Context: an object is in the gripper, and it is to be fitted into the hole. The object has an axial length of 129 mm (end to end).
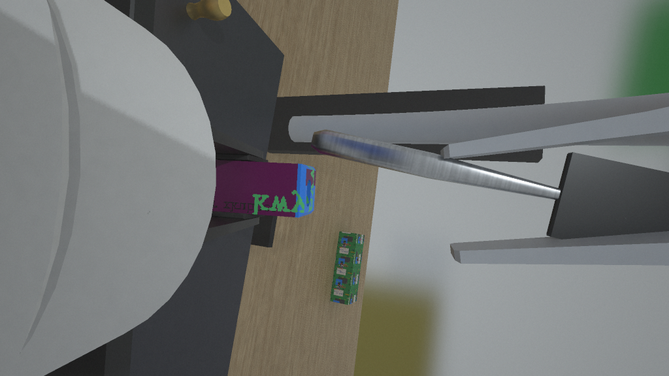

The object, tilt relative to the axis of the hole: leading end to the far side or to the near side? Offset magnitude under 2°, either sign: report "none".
near side
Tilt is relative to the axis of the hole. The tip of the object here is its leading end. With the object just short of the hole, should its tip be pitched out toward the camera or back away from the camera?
Back away from the camera
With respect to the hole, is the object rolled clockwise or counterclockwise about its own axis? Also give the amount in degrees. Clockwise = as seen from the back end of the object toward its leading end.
0°
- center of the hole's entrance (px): (308, 193)
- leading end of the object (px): (312, 139)
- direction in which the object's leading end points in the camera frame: [-0.97, -0.23, 0.10]
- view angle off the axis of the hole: 75°
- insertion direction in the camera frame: [-0.98, -0.06, 0.17]
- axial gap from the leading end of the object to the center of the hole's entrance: 0.7 mm
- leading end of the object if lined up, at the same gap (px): (310, 193)
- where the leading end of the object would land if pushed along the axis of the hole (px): (311, 139)
